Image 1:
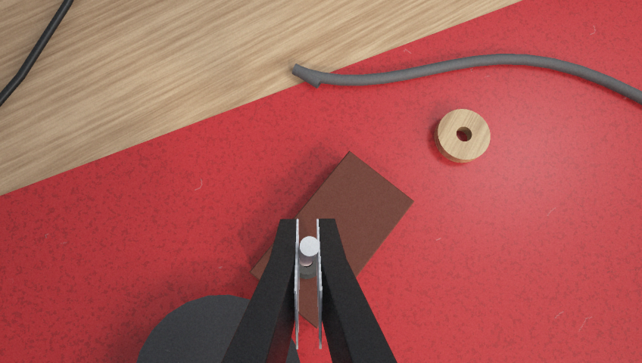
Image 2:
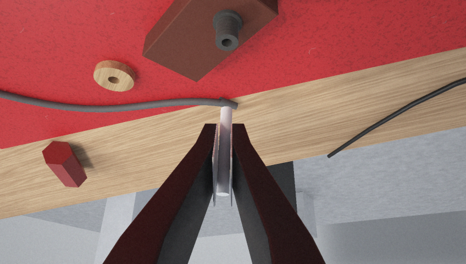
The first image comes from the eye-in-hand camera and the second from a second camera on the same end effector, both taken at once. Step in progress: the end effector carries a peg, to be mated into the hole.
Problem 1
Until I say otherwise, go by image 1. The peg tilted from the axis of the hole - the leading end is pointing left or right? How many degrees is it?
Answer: Left, 1°

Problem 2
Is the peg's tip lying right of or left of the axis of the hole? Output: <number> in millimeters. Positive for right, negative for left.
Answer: -1

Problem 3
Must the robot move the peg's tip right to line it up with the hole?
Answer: Yes

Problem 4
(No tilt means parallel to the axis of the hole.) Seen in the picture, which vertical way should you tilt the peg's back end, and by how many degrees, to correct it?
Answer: Down, 2°

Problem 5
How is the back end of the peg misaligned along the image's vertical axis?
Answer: Tilted up

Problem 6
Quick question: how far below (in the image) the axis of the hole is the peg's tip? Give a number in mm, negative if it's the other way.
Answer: 1

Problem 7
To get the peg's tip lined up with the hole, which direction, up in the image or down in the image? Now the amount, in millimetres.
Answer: Up, 1 mm
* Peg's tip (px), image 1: (305, 258)
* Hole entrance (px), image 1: (306, 260)
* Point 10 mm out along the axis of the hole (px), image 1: (306, 259)
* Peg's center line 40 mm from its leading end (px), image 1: (309, 246)
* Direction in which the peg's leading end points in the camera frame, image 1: [-0.06, 0.25, 0.97]
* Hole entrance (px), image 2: (226, 42)
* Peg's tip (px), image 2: (226, 109)
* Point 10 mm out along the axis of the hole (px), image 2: (226, 57)
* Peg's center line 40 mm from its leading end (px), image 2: (222, 192)
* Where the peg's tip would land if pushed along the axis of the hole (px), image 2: (228, 41)
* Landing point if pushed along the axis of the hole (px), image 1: (305, 262)
